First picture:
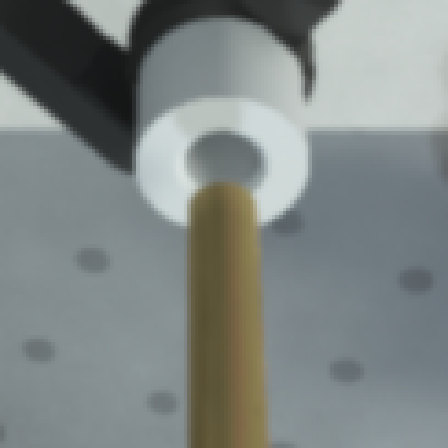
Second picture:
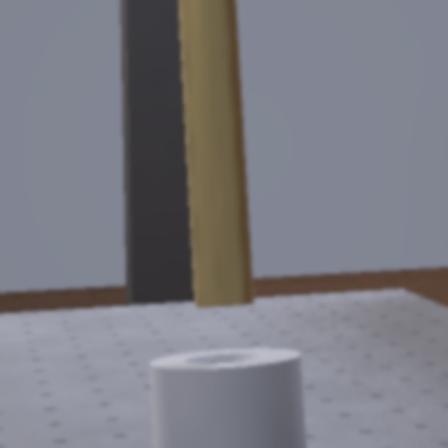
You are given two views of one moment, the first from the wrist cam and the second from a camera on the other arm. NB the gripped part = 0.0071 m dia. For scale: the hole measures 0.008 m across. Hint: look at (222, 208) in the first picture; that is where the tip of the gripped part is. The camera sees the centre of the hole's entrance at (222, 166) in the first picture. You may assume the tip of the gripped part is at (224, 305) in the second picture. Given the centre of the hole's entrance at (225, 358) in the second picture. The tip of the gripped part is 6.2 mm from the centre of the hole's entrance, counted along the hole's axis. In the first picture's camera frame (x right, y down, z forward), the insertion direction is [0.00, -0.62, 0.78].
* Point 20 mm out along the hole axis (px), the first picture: (224, 300)
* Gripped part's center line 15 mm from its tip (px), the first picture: (225, 313)
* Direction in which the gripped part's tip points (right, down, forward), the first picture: [-0.01, -0.63, 0.78]
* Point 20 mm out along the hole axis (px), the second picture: (214, 188)
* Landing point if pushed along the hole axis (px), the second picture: (228, 357)
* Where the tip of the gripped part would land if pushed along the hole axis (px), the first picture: (221, 169)
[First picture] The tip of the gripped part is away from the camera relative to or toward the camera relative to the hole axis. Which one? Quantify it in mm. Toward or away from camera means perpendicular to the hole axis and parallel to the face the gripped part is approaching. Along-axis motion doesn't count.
0 mm
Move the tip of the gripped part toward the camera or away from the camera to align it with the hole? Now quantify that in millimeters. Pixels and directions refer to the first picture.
0 mm
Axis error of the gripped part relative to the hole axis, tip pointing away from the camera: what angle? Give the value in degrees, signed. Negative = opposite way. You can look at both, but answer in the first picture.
-1
